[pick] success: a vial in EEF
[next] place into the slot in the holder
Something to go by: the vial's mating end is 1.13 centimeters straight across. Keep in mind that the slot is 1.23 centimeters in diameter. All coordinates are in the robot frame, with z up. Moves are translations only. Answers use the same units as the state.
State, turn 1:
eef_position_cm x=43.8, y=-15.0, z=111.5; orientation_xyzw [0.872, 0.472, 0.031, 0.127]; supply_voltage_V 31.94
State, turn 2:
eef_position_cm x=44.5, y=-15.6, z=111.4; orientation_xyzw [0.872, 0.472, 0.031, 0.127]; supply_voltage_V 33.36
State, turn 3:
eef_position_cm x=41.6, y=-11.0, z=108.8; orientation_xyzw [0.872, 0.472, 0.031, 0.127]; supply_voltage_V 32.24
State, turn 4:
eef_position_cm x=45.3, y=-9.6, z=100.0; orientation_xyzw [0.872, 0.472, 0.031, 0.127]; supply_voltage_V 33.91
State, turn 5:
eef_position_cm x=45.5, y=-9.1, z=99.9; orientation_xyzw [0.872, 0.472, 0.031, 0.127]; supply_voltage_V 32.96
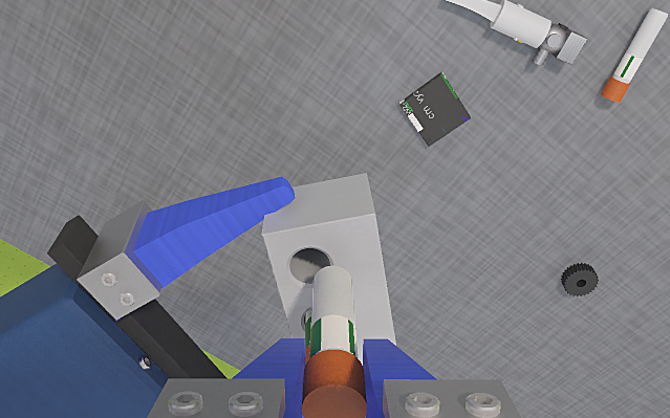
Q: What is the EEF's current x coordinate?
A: 45.5

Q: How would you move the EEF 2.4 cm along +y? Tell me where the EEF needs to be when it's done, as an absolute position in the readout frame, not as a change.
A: x=45.5, y=-6.7, z=99.9

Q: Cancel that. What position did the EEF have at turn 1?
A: x=43.8, y=-15.0, z=111.5

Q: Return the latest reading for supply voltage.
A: 32.96 V
